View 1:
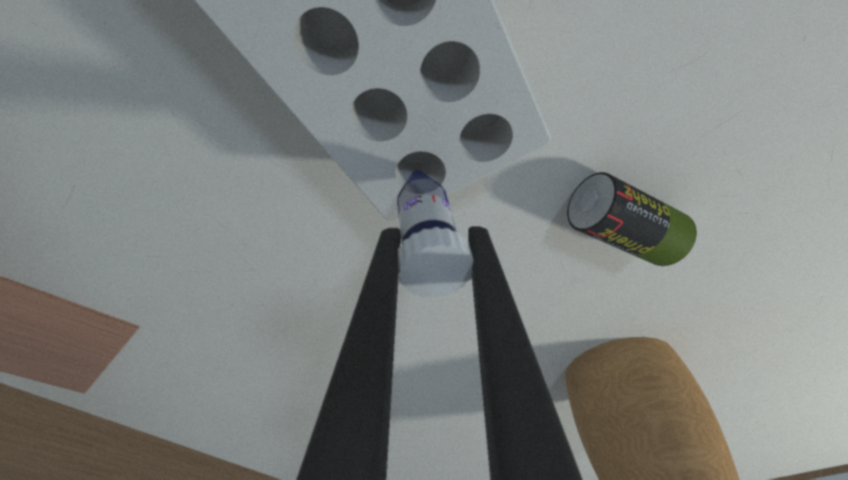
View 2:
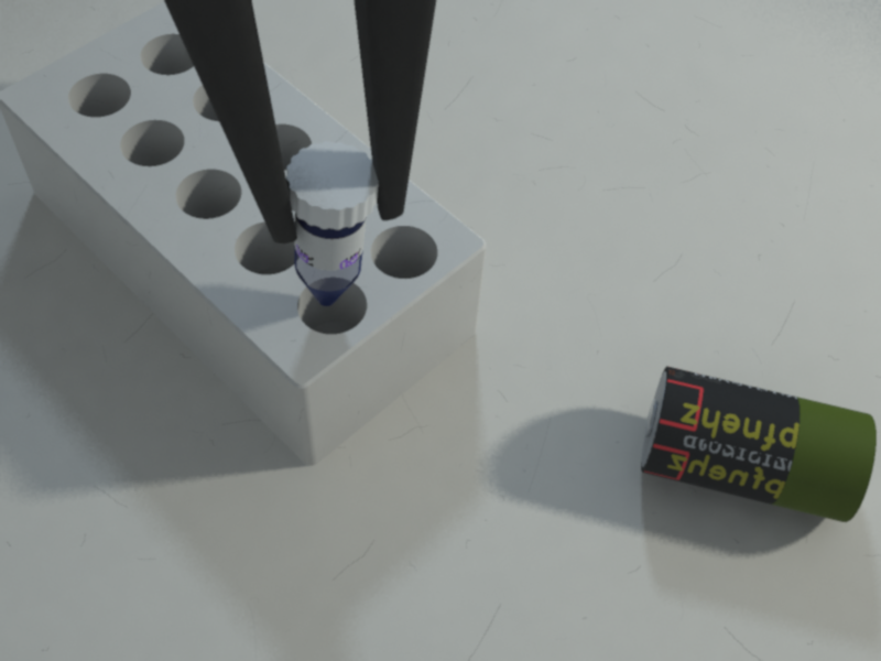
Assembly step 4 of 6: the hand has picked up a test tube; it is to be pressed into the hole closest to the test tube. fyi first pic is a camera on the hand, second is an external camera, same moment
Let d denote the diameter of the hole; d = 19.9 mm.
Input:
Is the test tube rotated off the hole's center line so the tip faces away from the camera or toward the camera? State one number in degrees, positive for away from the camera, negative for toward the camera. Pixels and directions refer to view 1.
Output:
0

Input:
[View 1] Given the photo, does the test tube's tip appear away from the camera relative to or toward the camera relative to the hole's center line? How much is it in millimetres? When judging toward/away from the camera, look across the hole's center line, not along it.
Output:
Toward, 0.8 mm

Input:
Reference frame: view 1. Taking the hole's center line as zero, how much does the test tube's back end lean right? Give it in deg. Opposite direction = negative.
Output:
5

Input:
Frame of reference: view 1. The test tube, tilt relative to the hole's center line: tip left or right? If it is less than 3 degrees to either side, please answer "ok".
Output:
Left

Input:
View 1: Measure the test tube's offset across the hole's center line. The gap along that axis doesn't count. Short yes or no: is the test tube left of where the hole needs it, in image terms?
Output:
Yes
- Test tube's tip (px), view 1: [416, 174]
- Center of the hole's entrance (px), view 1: [420, 173]
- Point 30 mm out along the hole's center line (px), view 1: [424, 223]
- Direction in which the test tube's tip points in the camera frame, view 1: [-0.12, -0.67, 0.73]
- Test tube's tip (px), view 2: [326, 300]
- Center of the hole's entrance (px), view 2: [332, 305]
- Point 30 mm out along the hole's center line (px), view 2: [327, 239]
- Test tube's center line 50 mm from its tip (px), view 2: [332, 180]
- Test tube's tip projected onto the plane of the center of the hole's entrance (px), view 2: [326, 304]
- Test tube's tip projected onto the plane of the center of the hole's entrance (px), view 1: [416, 171]
